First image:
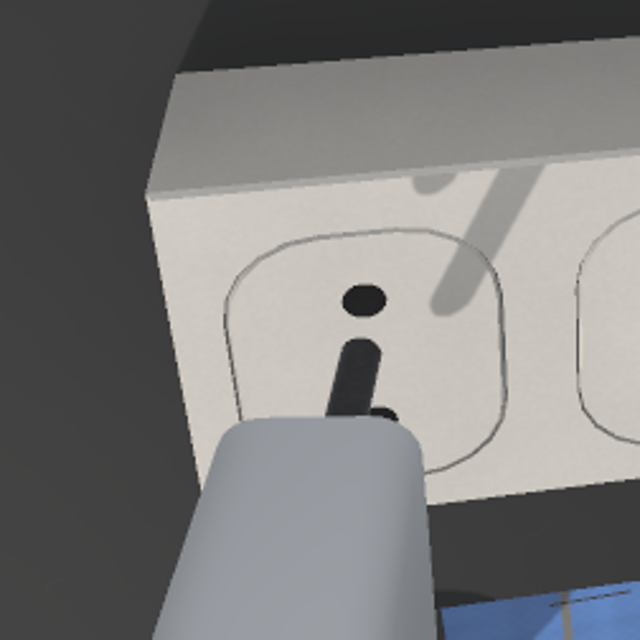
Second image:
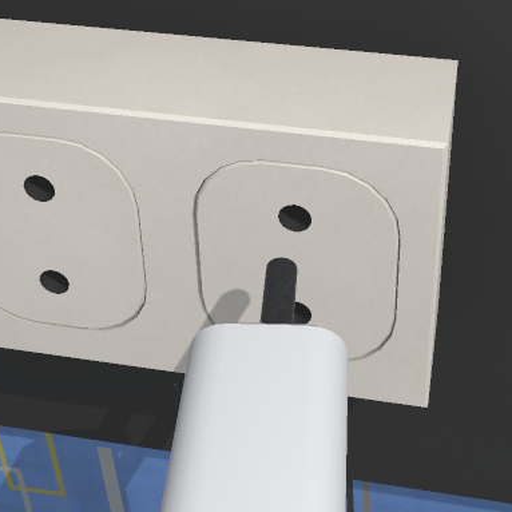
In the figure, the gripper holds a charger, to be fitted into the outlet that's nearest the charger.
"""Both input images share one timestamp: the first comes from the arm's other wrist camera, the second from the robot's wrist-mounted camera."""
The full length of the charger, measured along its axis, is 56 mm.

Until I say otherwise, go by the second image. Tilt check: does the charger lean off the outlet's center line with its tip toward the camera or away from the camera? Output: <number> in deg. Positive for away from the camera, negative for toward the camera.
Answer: -1.0
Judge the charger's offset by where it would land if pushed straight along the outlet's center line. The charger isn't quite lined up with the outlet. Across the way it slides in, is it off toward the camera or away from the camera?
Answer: away
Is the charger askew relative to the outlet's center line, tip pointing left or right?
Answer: Left
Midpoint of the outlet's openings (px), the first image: (370, 363)
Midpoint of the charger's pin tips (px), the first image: (368, 417)
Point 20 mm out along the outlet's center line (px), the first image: (367, 507)
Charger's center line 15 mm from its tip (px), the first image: (344, 530)
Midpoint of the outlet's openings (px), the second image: (295, 267)
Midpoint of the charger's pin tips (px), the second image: (283, 314)
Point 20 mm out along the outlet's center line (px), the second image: (266, 367)
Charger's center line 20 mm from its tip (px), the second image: (272, 432)
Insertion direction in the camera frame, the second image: [0.17, -0.48, 0.86]
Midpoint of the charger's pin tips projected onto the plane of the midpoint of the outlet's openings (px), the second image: (295, 272)
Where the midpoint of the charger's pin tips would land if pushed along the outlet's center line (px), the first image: (370, 357)
